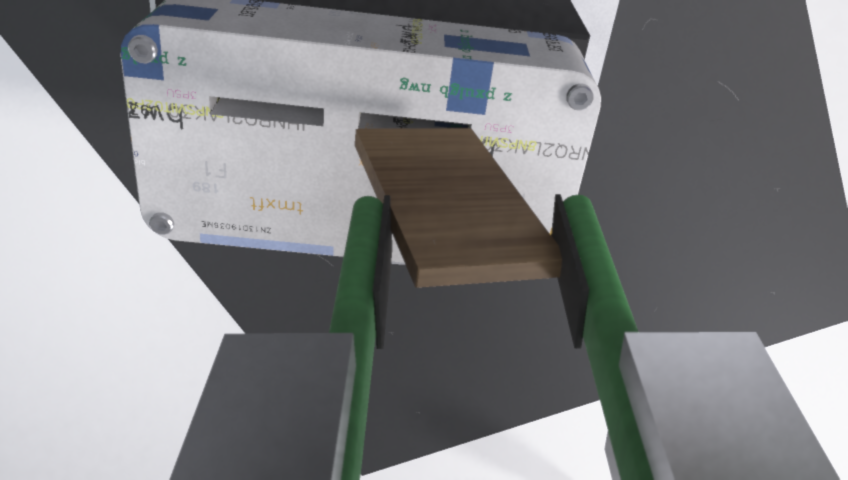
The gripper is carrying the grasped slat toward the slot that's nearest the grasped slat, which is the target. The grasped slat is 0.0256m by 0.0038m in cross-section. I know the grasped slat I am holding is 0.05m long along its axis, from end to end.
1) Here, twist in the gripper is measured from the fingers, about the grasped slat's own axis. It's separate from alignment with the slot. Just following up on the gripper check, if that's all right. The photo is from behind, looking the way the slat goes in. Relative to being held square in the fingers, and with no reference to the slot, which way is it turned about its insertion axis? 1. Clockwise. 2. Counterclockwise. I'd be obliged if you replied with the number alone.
1
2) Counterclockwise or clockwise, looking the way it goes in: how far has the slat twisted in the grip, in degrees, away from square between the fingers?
clockwise, 8 degrees
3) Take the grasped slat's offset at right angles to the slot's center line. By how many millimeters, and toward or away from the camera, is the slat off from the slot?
4.4 mm toward the camera.
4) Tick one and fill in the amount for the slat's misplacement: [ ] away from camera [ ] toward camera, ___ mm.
Toward camera, 4.4 mm
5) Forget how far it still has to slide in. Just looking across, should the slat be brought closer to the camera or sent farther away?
farther away
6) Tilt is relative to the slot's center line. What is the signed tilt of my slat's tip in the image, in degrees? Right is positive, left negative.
-17°
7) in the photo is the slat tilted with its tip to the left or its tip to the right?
left
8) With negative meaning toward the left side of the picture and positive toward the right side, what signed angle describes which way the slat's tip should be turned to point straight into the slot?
+17°
